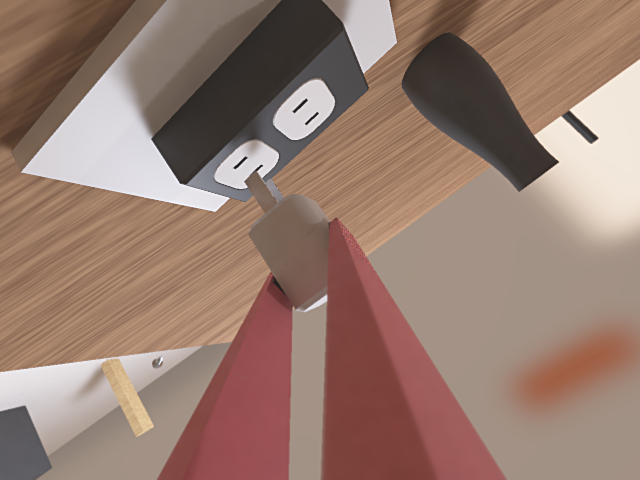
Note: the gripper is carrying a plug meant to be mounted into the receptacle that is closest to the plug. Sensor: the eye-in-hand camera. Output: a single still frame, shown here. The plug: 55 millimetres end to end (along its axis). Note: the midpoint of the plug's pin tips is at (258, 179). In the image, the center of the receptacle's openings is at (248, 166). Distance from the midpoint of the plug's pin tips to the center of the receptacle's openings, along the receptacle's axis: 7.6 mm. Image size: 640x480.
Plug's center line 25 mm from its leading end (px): (291, 228)
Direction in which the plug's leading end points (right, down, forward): [-0.55, -0.80, 0.22]
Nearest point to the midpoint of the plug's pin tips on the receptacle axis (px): (258, 180)
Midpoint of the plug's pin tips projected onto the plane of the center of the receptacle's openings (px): (247, 165)
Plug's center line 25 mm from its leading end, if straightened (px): (292, 227)
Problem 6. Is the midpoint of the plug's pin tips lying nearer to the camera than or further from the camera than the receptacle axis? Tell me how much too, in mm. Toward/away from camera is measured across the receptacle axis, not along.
Nearer, 1 mm
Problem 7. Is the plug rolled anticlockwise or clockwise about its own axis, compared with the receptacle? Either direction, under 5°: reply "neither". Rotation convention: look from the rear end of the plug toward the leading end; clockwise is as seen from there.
neither
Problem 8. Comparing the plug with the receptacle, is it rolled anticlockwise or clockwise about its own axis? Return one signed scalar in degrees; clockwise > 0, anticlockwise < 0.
1
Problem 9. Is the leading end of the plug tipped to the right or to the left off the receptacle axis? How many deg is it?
Right, 2°
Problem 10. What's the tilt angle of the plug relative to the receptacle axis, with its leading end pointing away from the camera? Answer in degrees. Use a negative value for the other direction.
-1
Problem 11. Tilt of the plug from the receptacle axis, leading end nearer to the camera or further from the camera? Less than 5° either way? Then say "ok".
ok
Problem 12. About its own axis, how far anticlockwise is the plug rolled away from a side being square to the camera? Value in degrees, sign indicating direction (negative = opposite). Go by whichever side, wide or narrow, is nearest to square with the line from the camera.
16
